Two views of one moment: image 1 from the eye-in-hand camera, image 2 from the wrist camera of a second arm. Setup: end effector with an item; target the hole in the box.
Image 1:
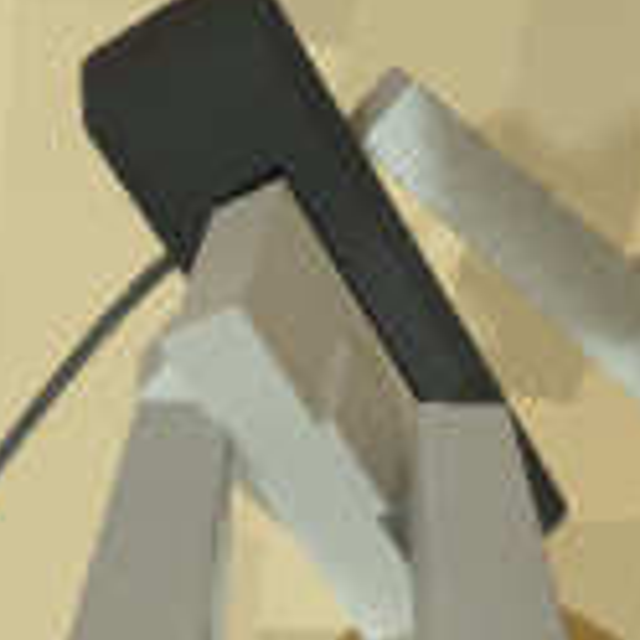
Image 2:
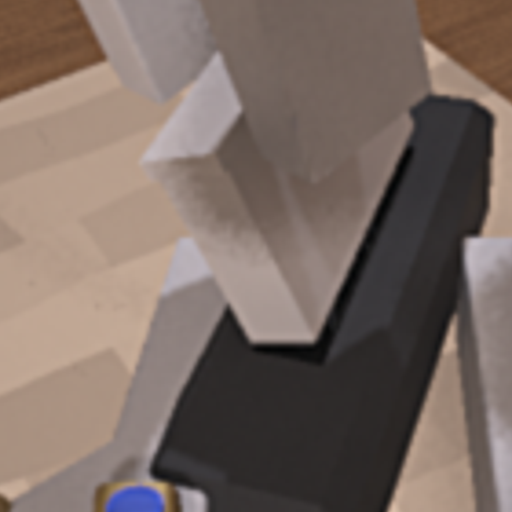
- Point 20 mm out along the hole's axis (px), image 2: (329, 73)
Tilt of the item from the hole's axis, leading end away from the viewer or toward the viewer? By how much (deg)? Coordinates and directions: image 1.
Toward, 3 degrees
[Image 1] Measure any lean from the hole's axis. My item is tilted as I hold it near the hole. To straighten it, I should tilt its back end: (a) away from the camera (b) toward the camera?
b
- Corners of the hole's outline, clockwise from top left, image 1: (209, 206), (278, 163), (450, 444), (388, 480)
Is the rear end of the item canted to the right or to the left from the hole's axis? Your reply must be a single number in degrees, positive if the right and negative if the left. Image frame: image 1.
-18
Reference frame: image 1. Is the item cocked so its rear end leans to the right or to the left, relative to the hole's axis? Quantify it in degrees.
Left, 18 degrees
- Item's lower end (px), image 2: (340, 227)
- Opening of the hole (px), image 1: (336, 332)
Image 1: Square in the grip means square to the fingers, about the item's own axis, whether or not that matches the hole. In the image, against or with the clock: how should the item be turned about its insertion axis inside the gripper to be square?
with the clock
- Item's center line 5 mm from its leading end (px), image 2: (322, 188)
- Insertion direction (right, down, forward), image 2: [0.05, 0.68, 0.73]
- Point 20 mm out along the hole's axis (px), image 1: (377, 434)
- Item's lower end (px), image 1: (340, 340)
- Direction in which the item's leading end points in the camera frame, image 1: [0.12, -0.63, 0.77]
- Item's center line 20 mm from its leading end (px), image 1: (311, 477)
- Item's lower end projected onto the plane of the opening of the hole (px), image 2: (341, 240)
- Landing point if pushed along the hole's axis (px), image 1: (337, 332)
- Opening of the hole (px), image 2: (341, 240)
